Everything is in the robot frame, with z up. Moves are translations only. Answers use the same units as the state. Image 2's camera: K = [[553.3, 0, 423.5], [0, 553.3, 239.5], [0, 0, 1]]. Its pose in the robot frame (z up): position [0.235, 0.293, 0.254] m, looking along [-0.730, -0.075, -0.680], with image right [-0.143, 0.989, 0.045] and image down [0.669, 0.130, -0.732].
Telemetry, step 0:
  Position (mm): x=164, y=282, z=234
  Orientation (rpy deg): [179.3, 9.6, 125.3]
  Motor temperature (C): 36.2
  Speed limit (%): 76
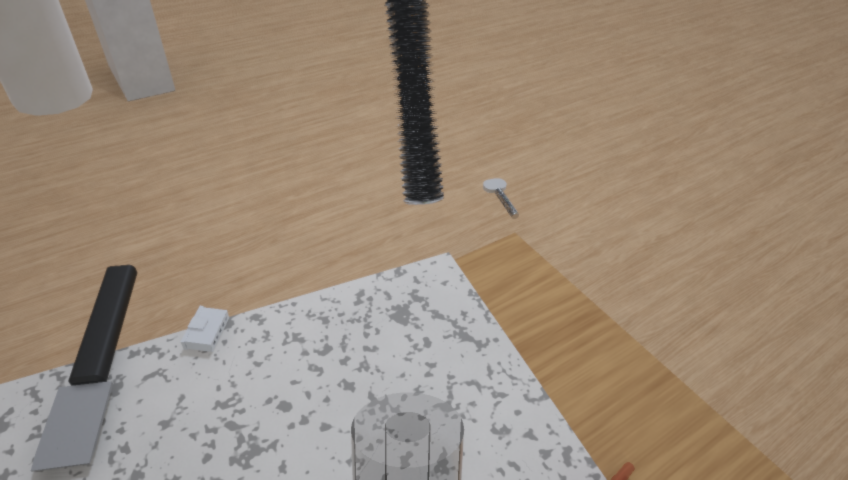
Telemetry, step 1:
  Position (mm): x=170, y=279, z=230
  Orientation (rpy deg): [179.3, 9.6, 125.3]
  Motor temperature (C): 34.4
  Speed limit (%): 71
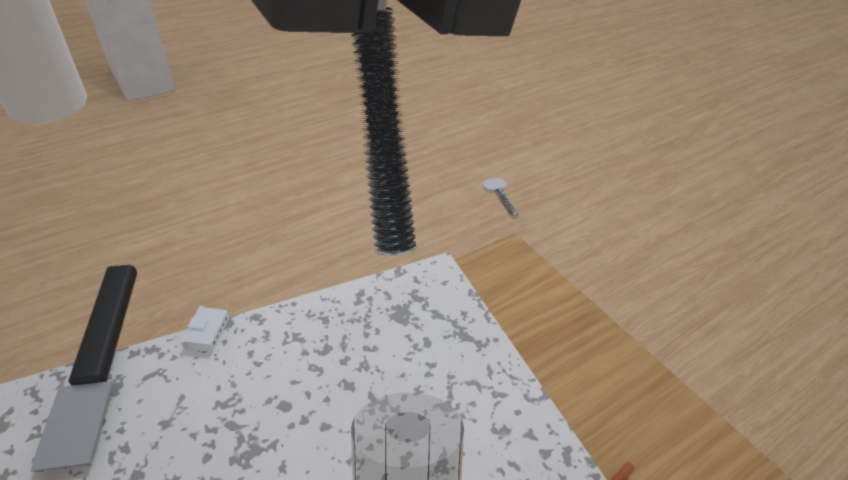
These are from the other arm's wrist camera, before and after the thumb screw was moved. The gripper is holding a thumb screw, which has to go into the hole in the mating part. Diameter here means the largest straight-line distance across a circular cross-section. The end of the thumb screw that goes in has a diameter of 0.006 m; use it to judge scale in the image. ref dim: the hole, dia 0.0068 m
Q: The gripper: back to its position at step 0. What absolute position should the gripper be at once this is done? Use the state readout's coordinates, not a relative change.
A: x=164, y=282, z=234
